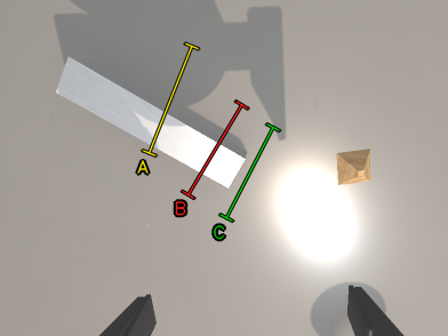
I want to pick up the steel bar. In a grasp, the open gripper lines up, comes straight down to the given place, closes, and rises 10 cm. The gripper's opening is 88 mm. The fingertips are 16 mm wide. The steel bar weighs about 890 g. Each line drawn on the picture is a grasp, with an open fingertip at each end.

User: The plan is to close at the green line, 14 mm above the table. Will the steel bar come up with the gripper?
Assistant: No.
